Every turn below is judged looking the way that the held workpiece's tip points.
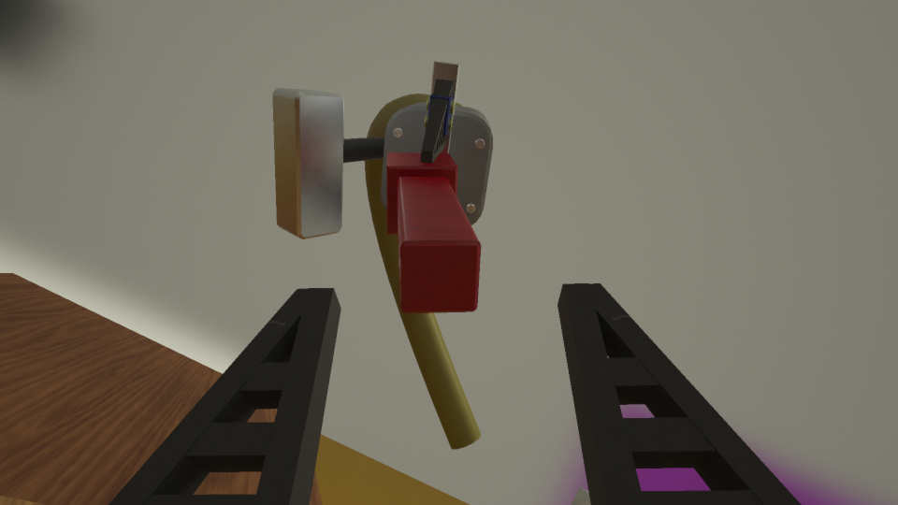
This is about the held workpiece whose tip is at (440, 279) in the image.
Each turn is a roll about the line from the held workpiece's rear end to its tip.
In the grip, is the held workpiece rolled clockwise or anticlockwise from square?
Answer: clockwise
